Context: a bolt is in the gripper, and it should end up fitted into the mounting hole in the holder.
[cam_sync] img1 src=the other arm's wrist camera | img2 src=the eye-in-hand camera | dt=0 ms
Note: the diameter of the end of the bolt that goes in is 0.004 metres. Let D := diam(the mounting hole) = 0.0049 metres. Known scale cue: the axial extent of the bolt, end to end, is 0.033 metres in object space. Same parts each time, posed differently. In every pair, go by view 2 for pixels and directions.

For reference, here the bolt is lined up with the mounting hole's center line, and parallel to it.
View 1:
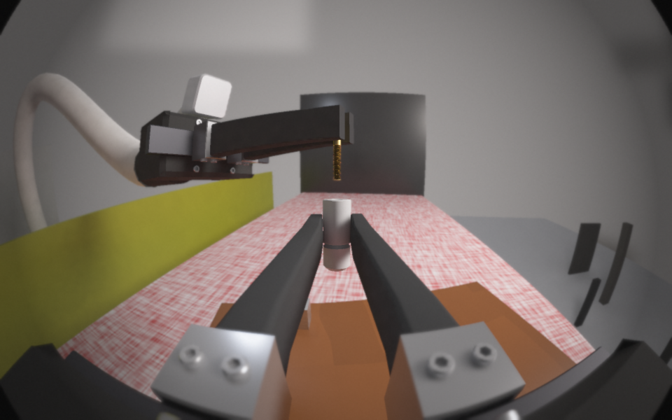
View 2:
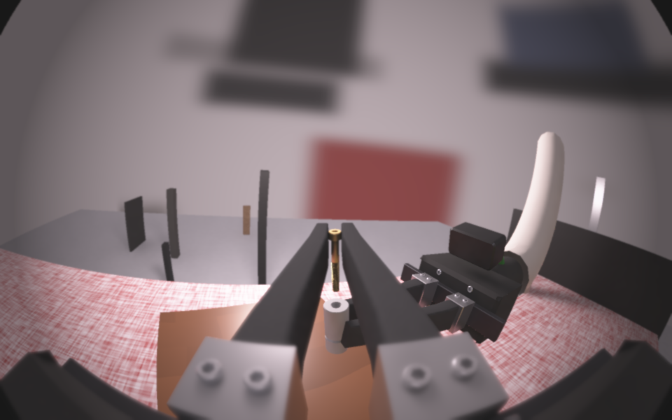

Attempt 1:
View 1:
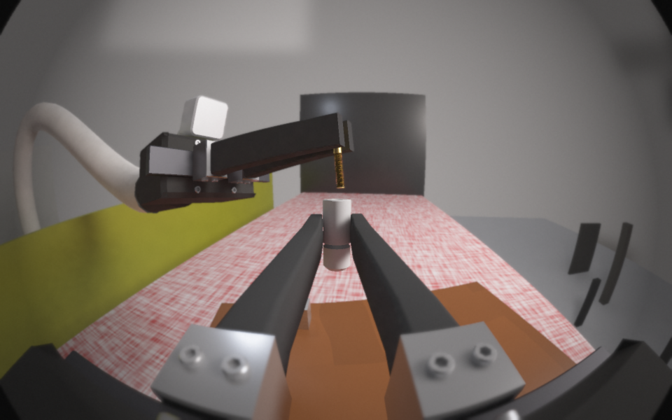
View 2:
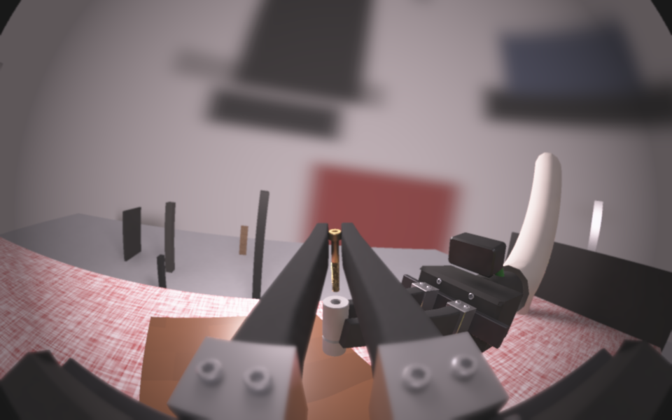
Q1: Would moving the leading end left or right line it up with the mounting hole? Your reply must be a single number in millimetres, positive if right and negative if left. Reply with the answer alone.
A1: 0
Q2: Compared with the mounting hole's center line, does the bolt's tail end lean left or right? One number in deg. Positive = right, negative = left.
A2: -2
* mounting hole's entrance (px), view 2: (335, 301)
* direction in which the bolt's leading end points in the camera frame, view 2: [0.01, 0.97, 0.24]

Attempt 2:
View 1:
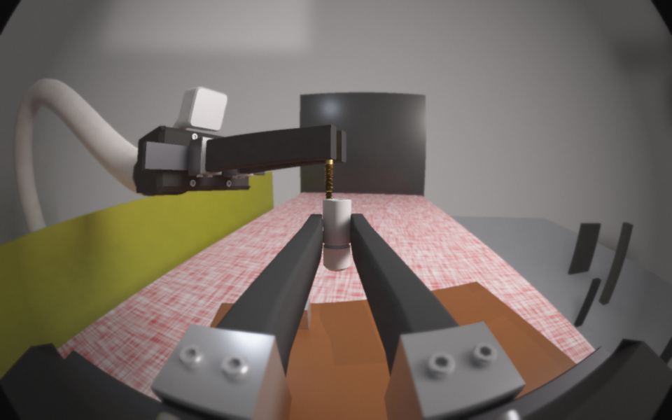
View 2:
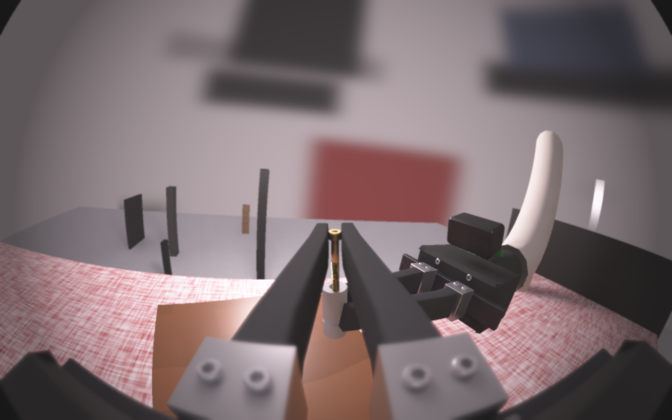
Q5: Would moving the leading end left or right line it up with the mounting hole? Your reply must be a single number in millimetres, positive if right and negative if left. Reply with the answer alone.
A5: -1
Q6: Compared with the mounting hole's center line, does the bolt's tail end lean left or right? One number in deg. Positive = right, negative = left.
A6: -1
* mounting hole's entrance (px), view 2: (334, 286)
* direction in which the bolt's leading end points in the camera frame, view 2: [0.01, 0.97, 0.24]
